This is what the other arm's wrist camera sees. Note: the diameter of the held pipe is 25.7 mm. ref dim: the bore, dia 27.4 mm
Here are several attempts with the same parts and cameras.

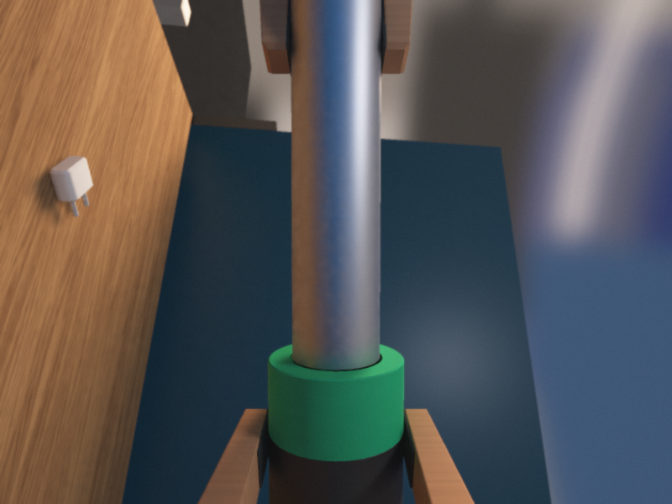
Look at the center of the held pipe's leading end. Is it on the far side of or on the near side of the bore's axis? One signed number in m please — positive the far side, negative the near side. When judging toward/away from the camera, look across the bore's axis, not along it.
0.000

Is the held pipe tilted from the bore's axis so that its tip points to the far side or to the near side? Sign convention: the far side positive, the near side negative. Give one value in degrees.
0

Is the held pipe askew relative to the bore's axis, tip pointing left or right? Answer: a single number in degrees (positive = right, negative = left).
0
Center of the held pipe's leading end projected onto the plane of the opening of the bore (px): [335, 356]

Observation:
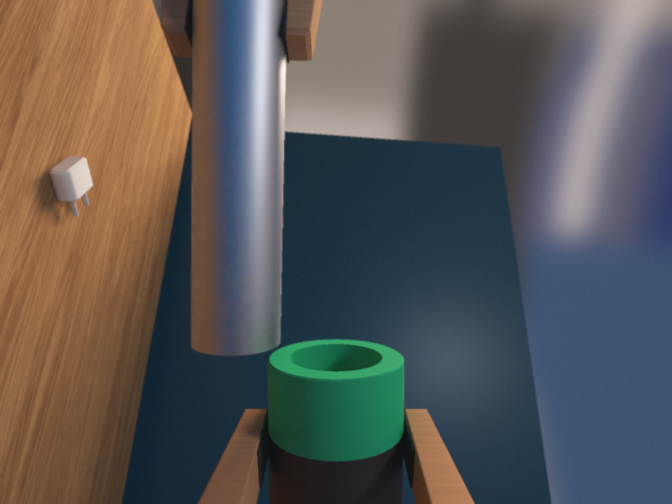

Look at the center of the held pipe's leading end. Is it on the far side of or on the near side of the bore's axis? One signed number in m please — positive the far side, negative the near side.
0.004

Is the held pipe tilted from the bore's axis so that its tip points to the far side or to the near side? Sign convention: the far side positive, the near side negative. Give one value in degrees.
1

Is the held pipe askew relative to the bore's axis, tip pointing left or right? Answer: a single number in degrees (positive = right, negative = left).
-1
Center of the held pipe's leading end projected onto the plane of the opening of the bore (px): [236, 355]
